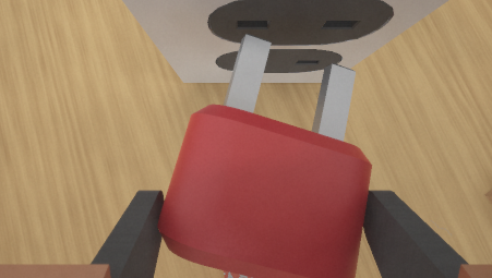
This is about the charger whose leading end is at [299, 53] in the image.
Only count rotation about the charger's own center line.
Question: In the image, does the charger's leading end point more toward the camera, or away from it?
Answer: away
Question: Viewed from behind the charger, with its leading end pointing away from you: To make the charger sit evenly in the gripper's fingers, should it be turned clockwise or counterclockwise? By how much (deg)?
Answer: counterclockwise, 13°
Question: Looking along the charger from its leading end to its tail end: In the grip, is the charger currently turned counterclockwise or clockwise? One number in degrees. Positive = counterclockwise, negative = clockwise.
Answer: 13
